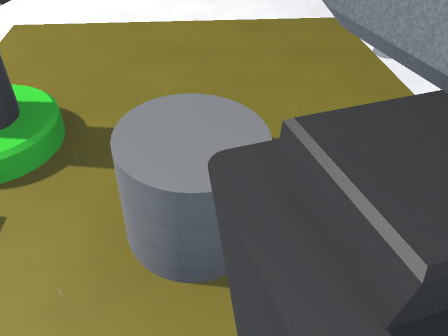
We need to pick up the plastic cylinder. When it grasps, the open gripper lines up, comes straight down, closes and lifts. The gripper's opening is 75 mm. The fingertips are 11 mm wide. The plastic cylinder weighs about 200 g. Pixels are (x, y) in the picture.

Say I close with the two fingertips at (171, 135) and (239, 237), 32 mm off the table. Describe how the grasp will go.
It's held firmly, and lifts cleanly.
